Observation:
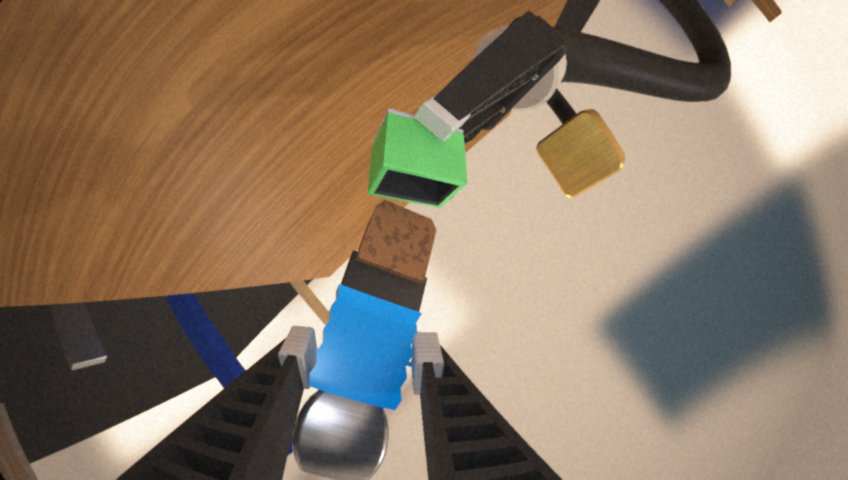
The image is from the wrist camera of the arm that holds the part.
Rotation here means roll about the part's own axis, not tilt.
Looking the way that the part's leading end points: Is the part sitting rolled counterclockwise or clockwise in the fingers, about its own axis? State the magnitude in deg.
Clockwise, 16°
